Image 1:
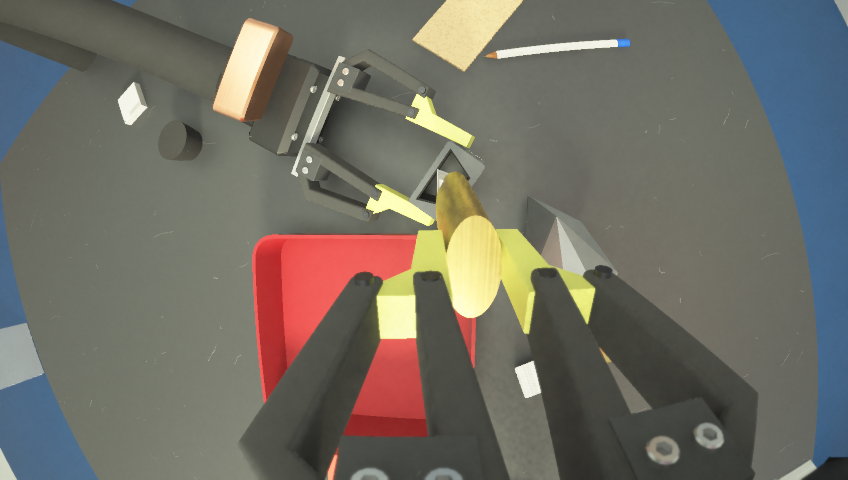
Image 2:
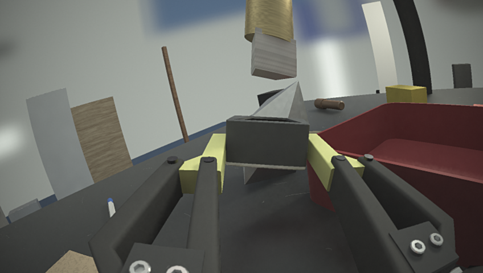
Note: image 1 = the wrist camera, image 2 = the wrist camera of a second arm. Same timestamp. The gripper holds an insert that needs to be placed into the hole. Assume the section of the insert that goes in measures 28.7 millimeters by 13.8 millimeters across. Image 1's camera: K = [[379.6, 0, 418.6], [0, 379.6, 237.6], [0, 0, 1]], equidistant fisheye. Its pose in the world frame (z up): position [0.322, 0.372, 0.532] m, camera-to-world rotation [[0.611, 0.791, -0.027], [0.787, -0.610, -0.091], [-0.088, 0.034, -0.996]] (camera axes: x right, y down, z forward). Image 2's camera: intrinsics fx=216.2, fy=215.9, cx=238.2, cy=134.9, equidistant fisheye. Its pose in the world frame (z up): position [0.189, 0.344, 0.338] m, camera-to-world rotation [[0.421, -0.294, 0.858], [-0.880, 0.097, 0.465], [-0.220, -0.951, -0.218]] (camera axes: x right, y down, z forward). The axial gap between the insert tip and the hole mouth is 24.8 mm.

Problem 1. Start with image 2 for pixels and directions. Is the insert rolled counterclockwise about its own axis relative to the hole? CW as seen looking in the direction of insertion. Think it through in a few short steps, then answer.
Across its leading end, its midline runs from (250, 71) to (287, 79)
Matched to the hole, that would run from (247, 75) to (292, 76)
So it's rolled about 34° counterclockwise
=> yes

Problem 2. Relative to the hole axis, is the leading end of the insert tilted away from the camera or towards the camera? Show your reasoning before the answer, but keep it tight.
If it were straight, the insert would be seen about 95° from end-on
It's seen about 106° from end-on
Its back end leans 106 - 95 = 11° away from the camera, so its leading end points towards the camera
=> towards

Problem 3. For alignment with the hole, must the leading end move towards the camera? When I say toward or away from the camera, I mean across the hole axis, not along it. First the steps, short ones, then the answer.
Leading end at (270, 75), hole at (268, 119)
Gap along the axis ≈ 24.8 mm
Pushed straight in, it lands at (268, 118)
Its miss has a component of 1.0 px away from the camera
Scale that way ≈ 0.19 px/mm
Offset = 1.0 / 0.19 = 5.3 mm
=> yes

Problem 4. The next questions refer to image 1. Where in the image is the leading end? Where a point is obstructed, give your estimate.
(450, 196)

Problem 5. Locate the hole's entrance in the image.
(446, 183)

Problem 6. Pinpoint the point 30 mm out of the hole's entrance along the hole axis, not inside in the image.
(440, 191)

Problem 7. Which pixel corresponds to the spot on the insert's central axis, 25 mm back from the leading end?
(455, 210)

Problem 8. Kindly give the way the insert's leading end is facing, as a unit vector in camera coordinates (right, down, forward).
[0.00, -0.36, 0.93]

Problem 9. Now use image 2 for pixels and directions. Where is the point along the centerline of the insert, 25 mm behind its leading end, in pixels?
(270, 36)

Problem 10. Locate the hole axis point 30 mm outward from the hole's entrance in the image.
(270, 65)

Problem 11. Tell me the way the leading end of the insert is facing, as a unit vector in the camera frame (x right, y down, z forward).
[-0.04, 1.00, 0.00]

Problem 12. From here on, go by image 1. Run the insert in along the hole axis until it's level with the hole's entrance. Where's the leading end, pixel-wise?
(454, 189)
